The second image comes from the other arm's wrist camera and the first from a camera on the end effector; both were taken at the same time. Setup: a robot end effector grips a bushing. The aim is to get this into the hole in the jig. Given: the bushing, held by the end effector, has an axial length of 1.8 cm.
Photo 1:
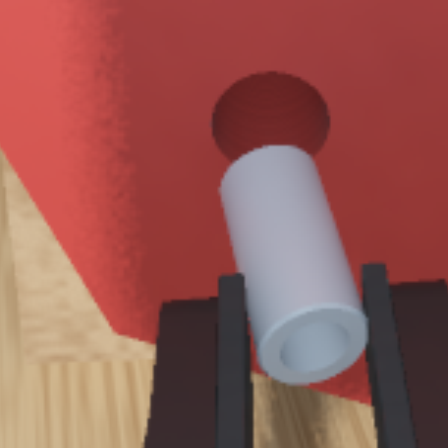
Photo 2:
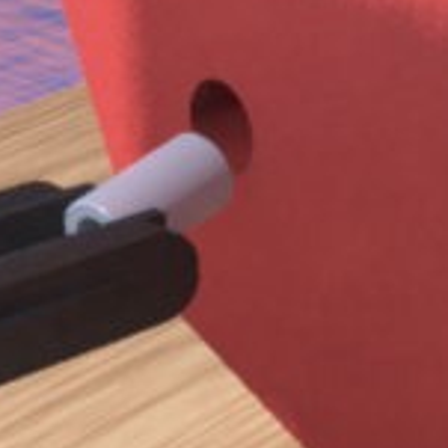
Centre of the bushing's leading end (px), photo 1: x=269, y=183
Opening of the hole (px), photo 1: x=270, y=123
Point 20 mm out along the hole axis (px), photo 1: x=277, y=272
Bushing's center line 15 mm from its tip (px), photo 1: x=306, y=316
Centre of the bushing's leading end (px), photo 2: x=201, y=171
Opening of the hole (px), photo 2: x=220, y=128
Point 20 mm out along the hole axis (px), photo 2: x=78, y=170
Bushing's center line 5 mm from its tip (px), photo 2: x=173, y=190
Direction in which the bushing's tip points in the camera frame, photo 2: [0.56, -0.52, 0.65]
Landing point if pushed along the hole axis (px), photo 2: x=220, y=165
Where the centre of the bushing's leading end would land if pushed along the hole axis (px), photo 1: x=268, y=163
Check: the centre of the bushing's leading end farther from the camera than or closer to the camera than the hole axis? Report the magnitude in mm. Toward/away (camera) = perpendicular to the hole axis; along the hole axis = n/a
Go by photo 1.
Farther, 4.7 mm
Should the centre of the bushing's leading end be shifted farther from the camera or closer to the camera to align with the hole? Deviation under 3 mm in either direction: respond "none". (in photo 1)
Closer
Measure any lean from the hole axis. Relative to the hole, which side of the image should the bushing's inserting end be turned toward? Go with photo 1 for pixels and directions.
Right
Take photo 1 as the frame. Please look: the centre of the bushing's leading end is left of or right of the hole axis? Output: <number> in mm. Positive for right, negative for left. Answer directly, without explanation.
-0.4
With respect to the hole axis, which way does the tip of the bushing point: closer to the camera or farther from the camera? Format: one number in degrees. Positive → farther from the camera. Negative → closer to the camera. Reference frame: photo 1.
-9
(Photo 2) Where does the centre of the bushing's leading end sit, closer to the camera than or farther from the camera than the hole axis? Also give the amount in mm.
Farther, 2.3 mm
